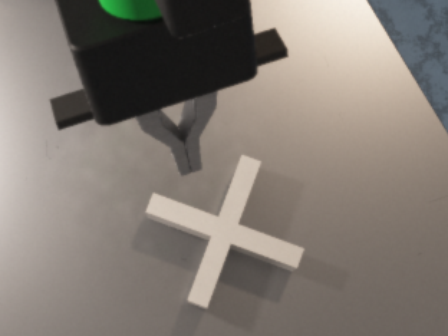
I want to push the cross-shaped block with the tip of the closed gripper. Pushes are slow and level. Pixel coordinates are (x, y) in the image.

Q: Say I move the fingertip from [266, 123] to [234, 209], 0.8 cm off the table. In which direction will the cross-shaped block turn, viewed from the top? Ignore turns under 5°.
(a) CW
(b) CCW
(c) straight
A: c
